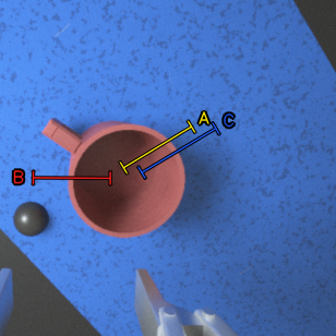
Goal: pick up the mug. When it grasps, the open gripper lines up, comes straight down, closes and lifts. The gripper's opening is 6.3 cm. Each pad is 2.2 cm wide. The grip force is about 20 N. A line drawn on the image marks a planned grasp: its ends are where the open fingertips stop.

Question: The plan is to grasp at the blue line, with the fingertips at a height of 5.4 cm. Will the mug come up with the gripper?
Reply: Yes.
